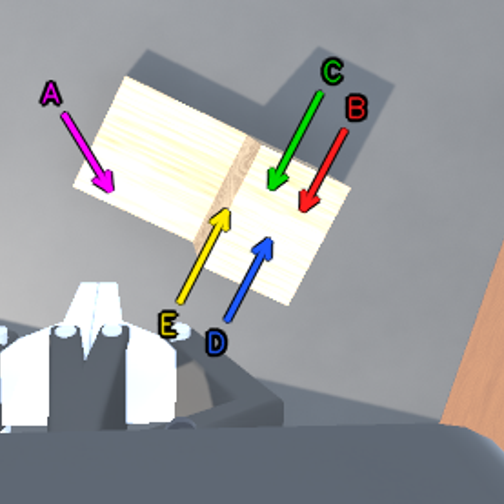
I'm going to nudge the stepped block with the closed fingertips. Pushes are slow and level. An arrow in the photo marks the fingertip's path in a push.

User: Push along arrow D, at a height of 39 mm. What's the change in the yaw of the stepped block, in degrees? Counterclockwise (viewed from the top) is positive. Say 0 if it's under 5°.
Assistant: 22

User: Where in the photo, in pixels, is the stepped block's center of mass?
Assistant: (229, 195)
